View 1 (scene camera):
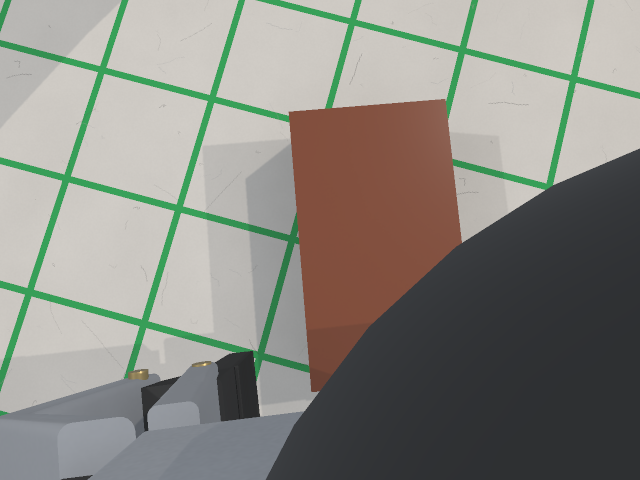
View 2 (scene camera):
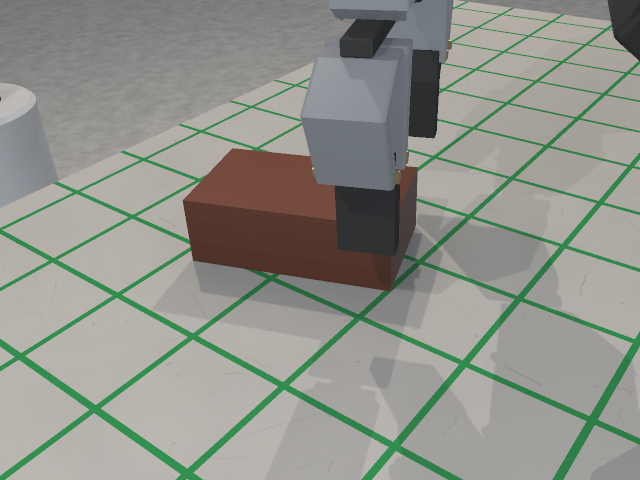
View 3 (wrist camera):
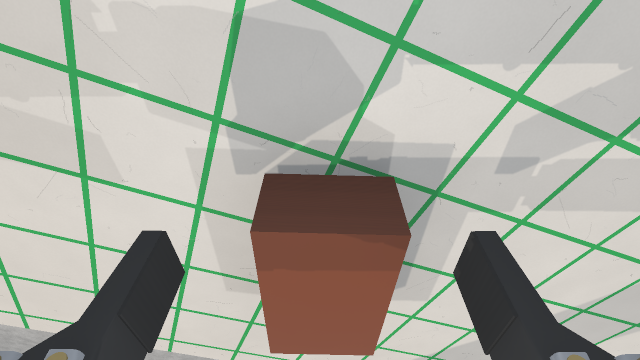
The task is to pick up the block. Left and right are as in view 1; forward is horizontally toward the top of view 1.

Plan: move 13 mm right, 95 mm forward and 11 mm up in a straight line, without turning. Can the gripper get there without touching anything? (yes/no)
yes
